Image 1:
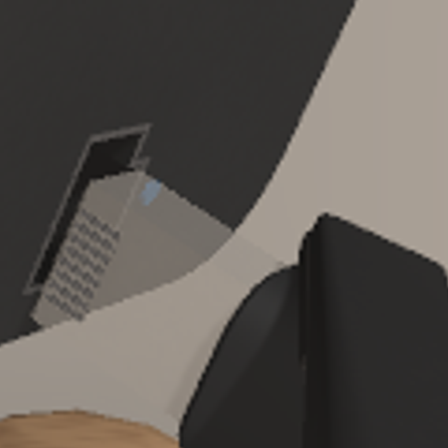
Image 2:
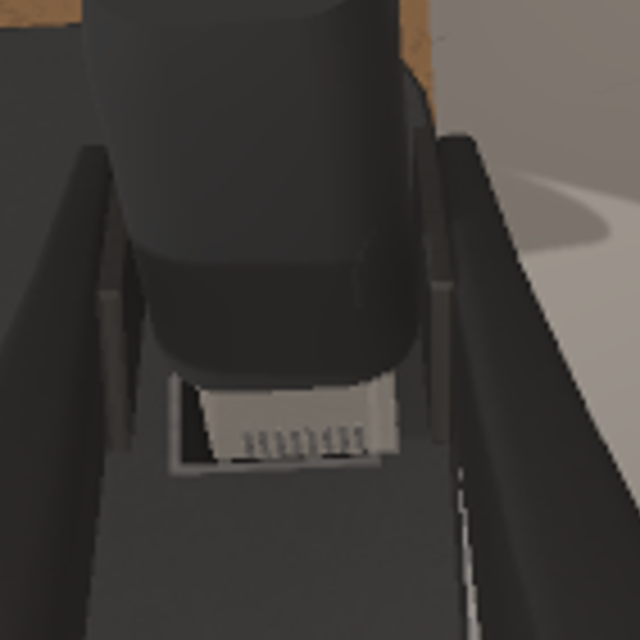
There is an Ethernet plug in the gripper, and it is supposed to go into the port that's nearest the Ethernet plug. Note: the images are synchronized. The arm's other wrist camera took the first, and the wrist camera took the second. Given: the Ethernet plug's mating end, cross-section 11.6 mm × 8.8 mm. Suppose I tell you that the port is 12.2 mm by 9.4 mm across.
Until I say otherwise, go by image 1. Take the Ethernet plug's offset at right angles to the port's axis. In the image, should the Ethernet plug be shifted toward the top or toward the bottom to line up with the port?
Toward the top

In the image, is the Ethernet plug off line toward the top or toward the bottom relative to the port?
Toward the bottom
